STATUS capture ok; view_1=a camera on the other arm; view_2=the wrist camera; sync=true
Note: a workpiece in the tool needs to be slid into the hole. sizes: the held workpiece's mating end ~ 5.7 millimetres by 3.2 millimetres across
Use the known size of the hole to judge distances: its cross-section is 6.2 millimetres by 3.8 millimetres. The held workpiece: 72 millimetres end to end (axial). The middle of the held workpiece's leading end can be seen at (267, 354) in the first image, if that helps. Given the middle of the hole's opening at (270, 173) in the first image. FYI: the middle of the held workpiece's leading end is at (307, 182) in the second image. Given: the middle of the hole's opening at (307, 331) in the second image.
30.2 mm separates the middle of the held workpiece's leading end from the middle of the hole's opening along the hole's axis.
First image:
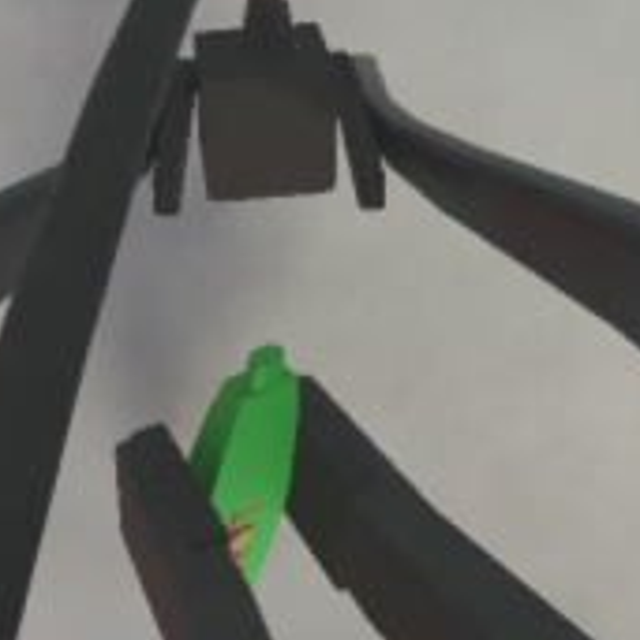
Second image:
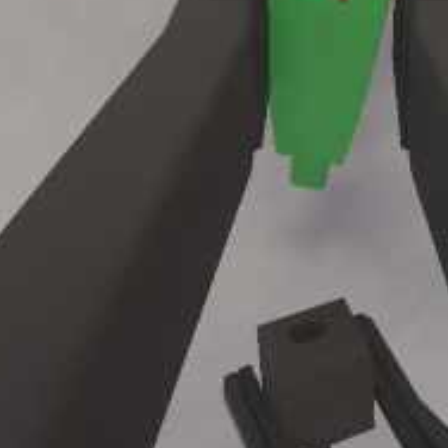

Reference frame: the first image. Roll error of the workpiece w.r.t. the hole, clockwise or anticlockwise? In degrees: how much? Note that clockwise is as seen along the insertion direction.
clockwise, 30°
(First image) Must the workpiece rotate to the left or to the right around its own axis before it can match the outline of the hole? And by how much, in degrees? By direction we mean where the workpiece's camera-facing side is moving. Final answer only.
left, 30°
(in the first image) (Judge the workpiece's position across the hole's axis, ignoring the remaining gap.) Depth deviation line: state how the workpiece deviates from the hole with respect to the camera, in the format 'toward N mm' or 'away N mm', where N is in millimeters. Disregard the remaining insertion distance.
toward 1 mm
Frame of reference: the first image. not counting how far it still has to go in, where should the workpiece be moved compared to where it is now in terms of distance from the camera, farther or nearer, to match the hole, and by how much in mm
farther, 1 mm
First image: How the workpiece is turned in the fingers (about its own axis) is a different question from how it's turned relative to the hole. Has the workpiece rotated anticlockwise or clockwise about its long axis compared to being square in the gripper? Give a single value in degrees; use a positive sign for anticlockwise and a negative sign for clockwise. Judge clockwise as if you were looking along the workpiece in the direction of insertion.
-8
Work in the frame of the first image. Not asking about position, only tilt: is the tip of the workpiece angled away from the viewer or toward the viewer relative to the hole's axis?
toward
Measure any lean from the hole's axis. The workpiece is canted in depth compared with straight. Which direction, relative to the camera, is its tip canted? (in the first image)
Toward the camera
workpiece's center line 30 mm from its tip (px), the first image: (233, 487)
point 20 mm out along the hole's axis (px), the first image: (272, 292)
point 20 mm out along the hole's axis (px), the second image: (301, 233)
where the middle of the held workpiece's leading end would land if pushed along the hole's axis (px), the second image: (316, 335)
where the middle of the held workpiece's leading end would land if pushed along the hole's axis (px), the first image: (263, 179)
